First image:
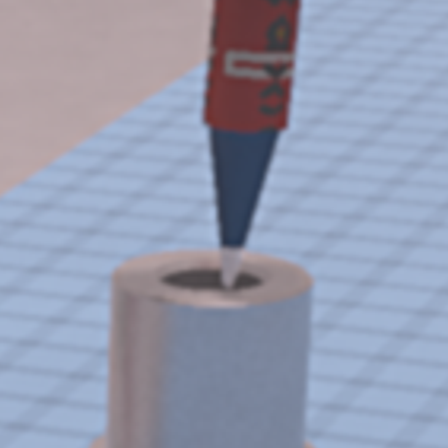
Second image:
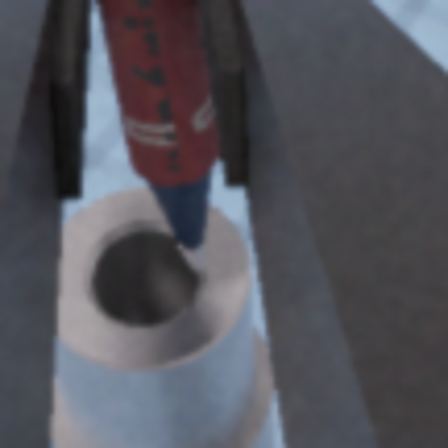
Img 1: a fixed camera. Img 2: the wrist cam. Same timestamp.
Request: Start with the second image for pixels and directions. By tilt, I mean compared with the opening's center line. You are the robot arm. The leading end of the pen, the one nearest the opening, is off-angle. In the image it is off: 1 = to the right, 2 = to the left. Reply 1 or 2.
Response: 1
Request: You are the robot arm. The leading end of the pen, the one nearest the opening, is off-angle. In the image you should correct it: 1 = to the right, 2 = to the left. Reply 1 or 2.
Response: 2
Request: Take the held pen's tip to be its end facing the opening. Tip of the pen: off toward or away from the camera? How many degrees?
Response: Toward, 5.1°
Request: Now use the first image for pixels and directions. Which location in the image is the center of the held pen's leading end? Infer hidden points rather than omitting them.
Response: (228,286)
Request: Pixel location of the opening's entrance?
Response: (212,274)
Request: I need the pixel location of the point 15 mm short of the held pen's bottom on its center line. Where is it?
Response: (241,154)
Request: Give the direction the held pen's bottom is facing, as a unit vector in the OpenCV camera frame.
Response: [-0.05, 0.95, 0.31]
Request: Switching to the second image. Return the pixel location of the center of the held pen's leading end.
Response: (196,267)
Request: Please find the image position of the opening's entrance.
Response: (145,271)
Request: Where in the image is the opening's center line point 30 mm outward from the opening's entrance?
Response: (124,88)
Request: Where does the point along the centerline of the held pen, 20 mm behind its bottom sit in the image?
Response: (173,138)
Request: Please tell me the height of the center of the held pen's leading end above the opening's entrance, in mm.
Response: 0.2
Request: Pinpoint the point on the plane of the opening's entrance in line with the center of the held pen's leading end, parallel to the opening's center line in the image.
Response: (196,268)
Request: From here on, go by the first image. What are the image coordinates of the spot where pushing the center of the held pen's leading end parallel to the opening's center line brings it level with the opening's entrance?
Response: (227,288)
